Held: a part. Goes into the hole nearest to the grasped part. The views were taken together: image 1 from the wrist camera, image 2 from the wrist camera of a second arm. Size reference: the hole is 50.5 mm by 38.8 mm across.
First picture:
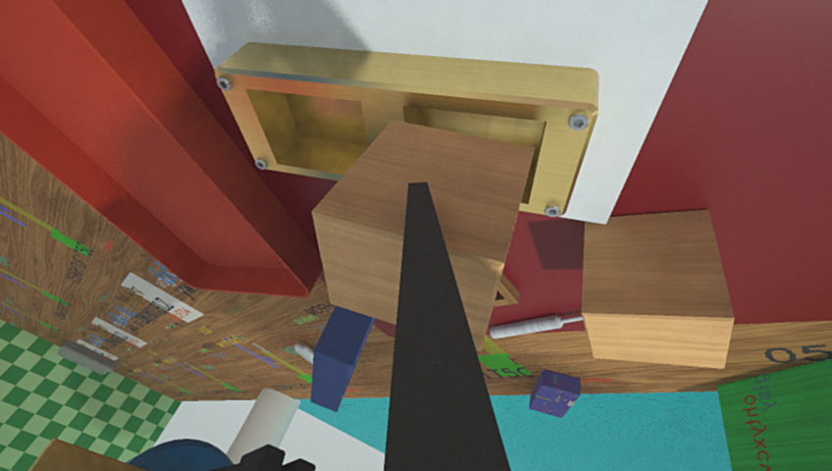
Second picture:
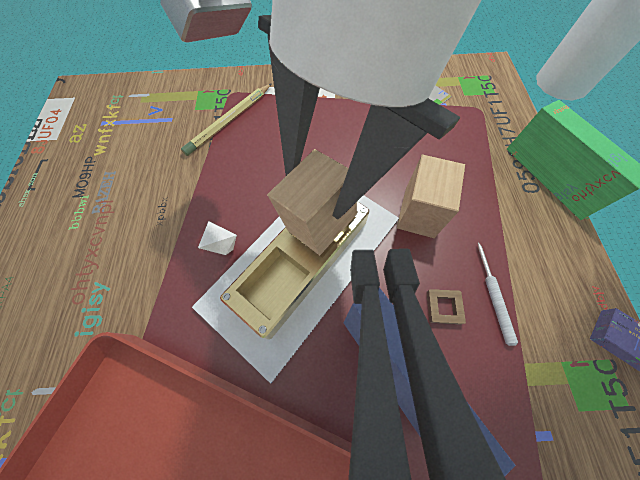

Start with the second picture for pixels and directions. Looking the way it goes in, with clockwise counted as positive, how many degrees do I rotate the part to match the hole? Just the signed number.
-3
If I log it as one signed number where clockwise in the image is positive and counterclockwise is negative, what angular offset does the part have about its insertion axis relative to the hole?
3°
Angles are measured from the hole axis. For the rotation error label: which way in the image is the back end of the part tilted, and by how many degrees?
Left, 8°
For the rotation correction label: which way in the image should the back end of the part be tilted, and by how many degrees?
Right, 8°
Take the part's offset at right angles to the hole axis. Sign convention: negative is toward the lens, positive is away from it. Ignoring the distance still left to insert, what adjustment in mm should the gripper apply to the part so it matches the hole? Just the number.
3.2
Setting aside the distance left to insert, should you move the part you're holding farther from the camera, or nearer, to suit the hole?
Farther
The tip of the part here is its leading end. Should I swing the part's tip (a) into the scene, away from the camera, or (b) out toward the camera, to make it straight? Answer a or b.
a
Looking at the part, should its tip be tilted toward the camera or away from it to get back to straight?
away
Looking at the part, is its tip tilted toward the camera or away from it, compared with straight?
toward
